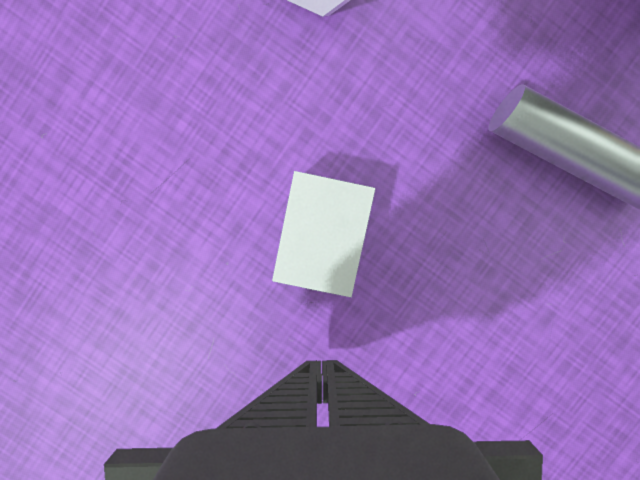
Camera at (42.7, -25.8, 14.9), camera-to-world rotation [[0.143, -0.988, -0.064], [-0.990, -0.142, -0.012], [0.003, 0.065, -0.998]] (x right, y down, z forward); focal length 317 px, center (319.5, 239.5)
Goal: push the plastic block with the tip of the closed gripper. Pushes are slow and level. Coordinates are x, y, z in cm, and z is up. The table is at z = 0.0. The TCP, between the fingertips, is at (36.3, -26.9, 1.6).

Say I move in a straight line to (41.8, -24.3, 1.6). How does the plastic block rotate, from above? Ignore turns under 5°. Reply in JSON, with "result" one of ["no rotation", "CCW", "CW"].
{"result": "CW"}
